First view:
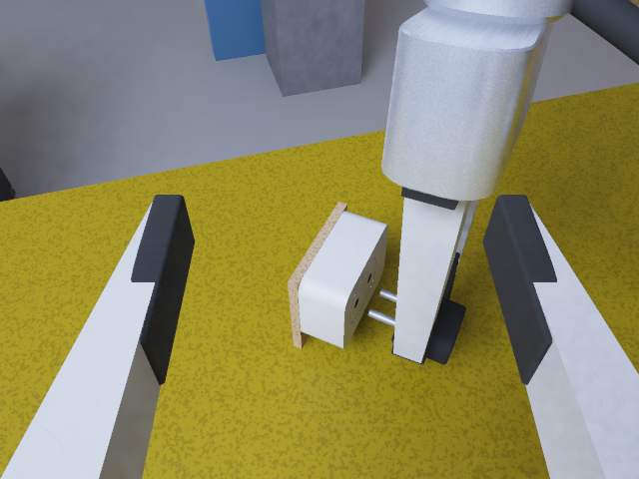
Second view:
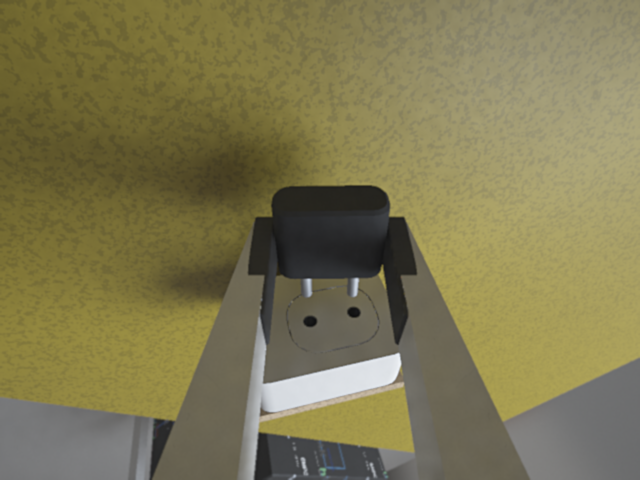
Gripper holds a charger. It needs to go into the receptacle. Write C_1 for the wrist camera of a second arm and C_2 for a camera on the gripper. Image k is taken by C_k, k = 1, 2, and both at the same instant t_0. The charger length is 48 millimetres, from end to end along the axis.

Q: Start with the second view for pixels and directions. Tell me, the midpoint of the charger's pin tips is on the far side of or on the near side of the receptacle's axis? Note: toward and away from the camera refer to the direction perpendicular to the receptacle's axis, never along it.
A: Far side
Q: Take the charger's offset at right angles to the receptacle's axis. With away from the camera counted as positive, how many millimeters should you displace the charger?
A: -6.2 mm
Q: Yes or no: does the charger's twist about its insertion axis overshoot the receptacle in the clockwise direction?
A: Yes
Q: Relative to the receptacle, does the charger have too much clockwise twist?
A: Yes.
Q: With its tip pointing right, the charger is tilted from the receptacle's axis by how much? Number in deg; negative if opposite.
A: +1
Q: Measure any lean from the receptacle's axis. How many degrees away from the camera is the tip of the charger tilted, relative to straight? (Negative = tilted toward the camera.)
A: -3°
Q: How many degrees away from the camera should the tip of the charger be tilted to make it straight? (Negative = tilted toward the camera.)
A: 3°
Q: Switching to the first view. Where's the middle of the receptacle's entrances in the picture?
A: [363, 290]
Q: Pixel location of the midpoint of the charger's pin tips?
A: [374, 301]
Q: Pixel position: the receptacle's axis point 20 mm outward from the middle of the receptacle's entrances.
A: [396, 302]
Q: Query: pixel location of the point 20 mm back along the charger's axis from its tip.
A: [408, 315]
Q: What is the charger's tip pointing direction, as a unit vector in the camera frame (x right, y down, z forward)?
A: [-0.90, -0.35, 0.25]
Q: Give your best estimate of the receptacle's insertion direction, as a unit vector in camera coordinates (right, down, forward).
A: [-0.90, -0.31, 0.29]
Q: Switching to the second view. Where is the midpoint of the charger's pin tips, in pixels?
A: [329, 293]
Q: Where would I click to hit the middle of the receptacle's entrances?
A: [332, 316]
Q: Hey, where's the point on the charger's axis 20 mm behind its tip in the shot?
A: [329, 259]
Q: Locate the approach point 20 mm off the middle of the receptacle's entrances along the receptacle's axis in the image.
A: [333, 286]
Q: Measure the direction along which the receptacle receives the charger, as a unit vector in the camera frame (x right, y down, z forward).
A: [0.01, 0.71, 0.71]
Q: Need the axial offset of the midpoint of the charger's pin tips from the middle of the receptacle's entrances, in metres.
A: 0.0075
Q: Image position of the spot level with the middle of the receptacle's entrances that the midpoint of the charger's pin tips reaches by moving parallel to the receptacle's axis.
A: [328, 304]
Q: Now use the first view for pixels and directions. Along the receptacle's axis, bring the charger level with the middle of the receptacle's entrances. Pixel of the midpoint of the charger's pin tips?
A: [362, 297]
